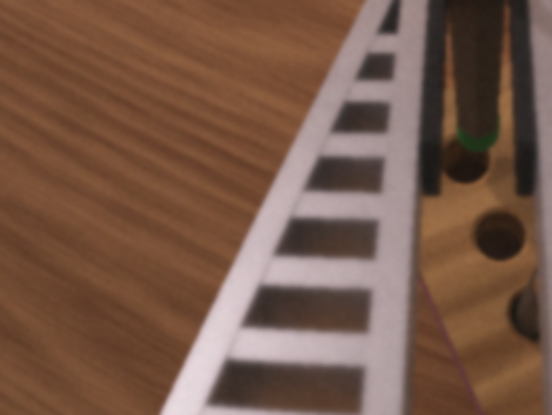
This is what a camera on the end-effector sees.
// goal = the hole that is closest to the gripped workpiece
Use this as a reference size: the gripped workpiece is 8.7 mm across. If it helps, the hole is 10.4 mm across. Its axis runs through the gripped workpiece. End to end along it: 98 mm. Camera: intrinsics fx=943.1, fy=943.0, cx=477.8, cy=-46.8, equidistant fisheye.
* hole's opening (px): [465, 158]
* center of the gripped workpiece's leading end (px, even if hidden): [478, 132]
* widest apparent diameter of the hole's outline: 50 px
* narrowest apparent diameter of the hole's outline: 48 px
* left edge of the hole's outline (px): [440, 158]
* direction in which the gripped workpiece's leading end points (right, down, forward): [0.00, 0.44, 0.90]

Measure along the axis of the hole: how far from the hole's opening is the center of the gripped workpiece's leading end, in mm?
Can't tell exactly when looking along the axis: probably 0 to 11 mm. A look from the side would settle it.
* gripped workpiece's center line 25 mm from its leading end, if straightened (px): [478, 95]
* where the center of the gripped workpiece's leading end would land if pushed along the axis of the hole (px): [478, 139]

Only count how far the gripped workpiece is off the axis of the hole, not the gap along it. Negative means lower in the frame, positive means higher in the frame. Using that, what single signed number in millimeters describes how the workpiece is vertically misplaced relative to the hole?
+4.2 mm

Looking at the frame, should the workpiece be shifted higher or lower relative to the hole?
Lower

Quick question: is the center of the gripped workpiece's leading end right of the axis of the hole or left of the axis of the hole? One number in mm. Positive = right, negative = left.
2.6
